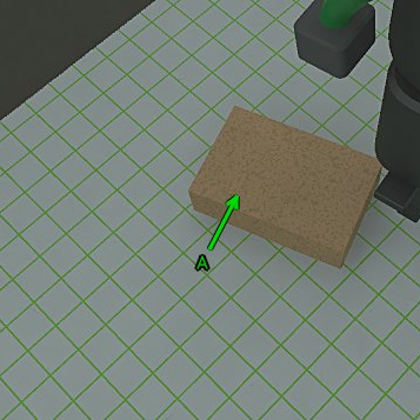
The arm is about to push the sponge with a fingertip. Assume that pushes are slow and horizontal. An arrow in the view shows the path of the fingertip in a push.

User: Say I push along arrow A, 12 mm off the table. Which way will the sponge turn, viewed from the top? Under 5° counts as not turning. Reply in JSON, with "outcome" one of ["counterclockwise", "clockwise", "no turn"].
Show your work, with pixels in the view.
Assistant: The push goes from [210, 248] to [236, 197].
In the view, it goes mostly up.
The center of mass is at [286, 185].
The push's line passes left of the center of mass.
Pushing up, left of the center of mass, turns it clockwise.
Answer: {"outcome": "clockwise"}
